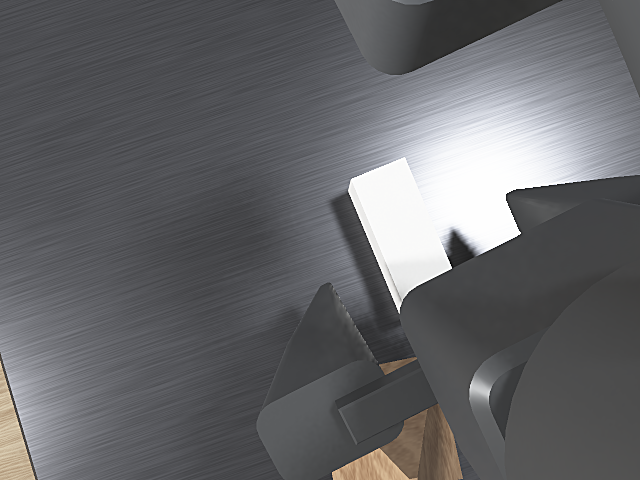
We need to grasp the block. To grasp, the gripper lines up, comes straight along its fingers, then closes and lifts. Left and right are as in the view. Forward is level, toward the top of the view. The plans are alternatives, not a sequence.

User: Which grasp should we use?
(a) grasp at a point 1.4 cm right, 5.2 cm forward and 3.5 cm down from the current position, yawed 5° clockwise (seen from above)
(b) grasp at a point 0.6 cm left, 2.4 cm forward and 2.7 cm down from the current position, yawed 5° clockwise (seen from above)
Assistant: (b)

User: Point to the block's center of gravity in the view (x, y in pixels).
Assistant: [403, 241]

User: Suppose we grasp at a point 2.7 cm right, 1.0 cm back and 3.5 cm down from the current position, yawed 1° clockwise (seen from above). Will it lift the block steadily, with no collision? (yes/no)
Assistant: no

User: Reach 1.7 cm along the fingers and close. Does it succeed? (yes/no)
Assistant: yes

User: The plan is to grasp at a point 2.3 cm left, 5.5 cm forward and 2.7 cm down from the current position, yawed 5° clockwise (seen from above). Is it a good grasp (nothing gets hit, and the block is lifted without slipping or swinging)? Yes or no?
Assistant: No

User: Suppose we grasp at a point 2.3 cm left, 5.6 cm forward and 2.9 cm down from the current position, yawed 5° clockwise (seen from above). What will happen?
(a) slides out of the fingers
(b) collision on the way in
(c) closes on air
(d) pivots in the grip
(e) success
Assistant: c

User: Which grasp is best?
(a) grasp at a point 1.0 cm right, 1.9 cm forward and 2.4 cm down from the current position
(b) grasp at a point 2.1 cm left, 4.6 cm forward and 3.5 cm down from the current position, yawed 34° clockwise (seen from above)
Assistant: (a)

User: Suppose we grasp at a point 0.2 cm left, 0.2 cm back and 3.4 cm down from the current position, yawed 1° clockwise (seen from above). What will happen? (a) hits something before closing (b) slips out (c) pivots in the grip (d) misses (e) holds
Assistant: e

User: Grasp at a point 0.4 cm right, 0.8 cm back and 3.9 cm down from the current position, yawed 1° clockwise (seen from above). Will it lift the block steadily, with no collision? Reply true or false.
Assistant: true
